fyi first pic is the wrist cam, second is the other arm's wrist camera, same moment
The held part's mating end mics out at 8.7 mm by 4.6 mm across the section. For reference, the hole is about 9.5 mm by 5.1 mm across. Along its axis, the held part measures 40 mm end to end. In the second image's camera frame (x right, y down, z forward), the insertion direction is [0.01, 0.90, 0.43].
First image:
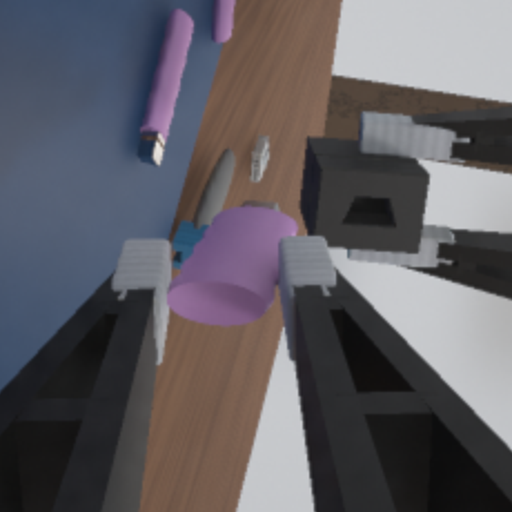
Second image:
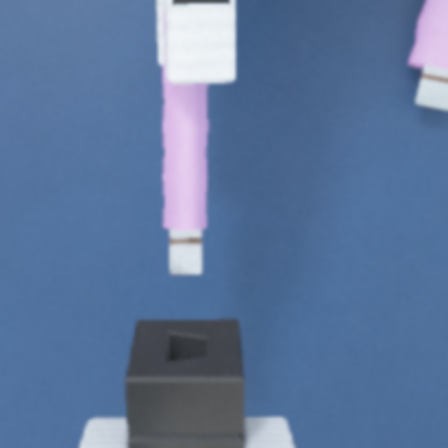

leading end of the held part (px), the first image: x=260, y=213
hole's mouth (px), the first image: x=370, y=211
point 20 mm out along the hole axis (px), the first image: x=393, y=253
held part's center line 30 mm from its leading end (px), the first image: x=229, y=276
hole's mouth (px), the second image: x=186, y=346
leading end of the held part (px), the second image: x=184, y=271
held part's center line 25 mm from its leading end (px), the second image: x=185, y=101
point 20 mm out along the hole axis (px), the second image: x=183, y=199
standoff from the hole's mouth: 3.7 mm
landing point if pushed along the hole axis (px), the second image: x=185, y=293
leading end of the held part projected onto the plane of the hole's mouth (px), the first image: x=259, y=206
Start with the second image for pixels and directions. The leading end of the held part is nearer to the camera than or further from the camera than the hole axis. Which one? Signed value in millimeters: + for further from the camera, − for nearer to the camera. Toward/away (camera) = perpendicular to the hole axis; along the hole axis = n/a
19.7
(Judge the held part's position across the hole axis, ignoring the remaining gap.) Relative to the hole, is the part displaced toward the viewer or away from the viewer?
Away from the viewer
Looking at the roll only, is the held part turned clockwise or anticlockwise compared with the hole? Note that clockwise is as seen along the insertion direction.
anticlockwise
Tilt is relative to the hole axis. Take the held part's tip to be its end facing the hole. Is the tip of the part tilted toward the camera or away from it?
toward
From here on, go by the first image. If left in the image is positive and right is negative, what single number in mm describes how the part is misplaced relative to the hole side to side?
+18.1 mm
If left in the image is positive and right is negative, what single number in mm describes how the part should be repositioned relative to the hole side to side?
-18.1 mm
